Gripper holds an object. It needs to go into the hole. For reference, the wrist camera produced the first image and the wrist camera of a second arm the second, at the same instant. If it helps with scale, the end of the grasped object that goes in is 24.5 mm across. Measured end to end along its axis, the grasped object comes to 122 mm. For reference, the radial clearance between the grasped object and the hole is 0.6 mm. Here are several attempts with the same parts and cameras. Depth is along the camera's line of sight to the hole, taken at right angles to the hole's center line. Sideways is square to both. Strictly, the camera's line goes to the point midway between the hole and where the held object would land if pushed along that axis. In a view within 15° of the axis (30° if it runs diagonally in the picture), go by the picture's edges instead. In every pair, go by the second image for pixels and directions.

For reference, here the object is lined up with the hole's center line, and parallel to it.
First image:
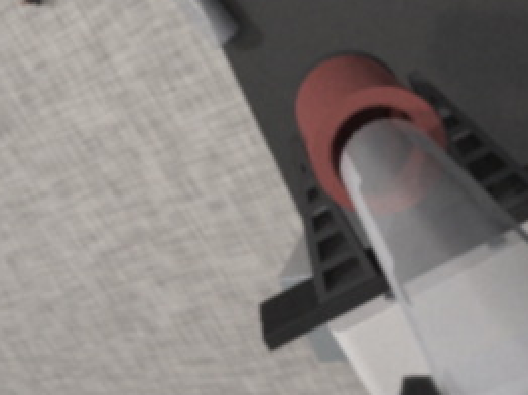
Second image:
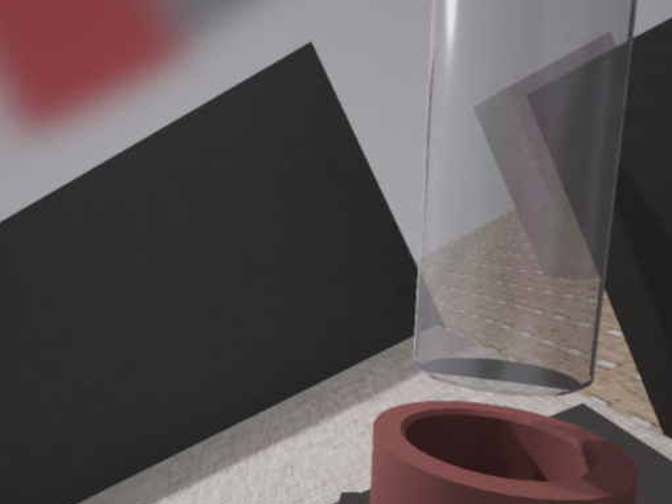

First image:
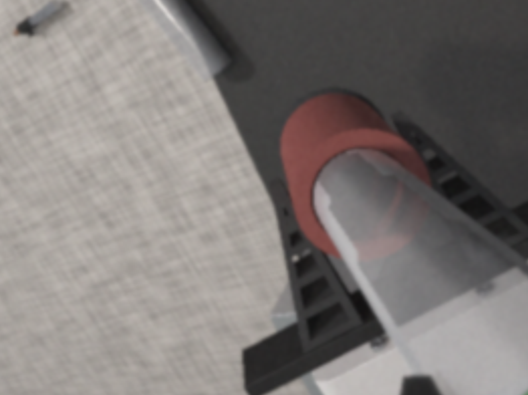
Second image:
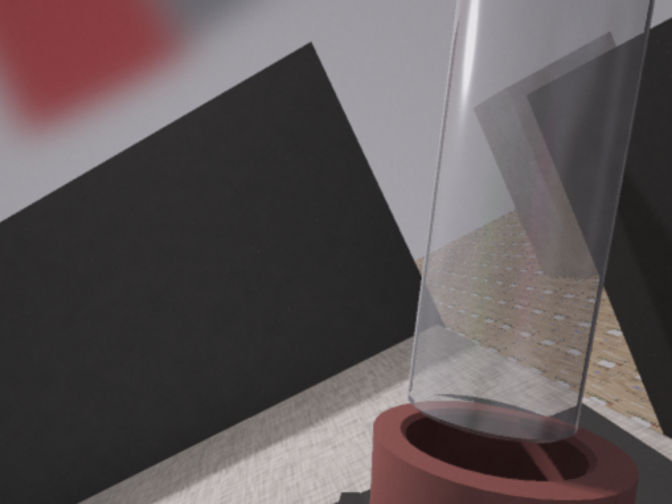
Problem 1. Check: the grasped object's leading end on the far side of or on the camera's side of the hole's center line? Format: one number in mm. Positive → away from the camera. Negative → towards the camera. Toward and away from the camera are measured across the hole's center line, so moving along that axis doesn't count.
2
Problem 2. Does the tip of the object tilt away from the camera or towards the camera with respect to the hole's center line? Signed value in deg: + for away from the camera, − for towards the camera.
-3
